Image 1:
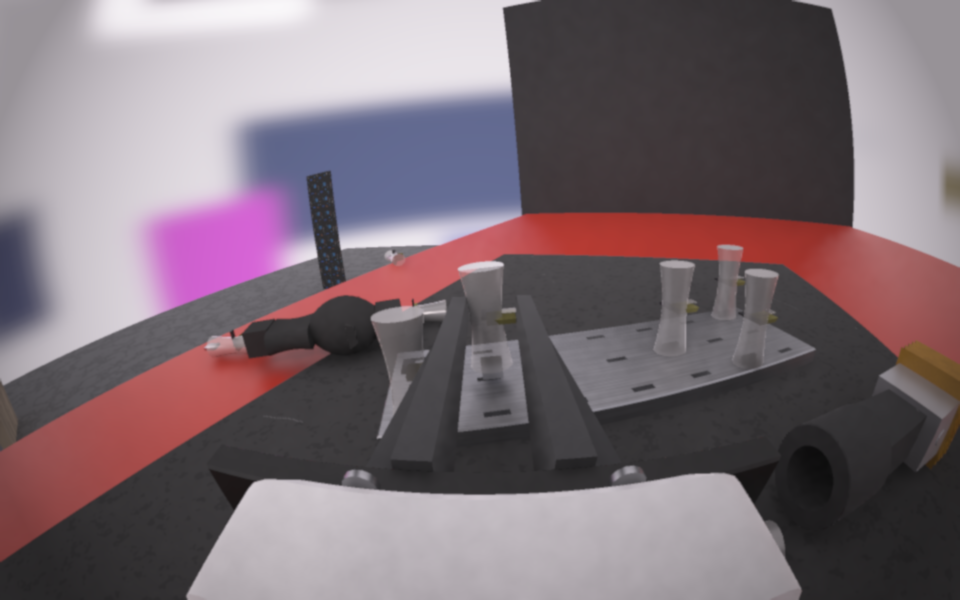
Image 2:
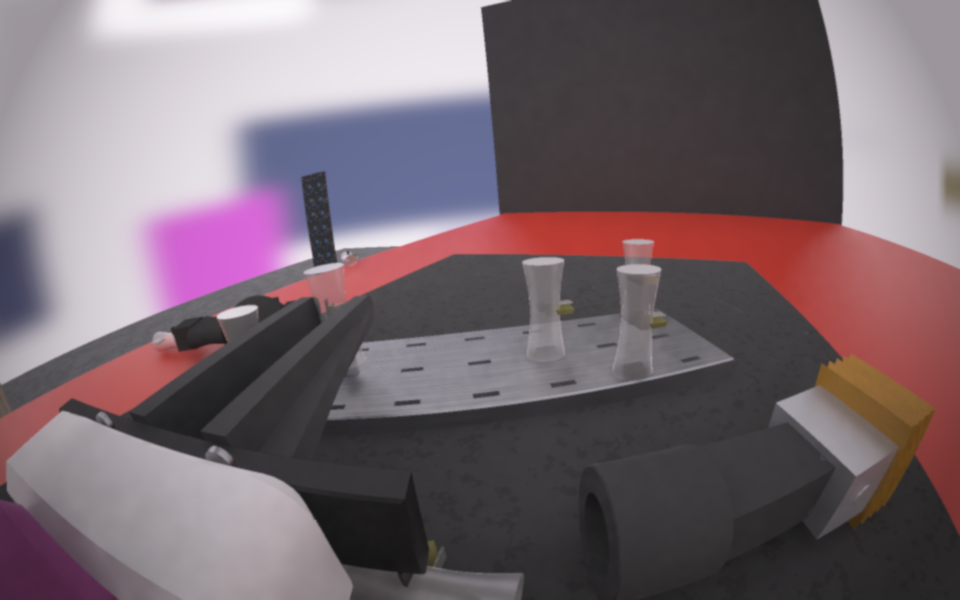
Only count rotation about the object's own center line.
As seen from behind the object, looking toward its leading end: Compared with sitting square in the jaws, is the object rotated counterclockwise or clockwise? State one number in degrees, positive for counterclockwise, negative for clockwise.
0
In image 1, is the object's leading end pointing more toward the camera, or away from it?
Away
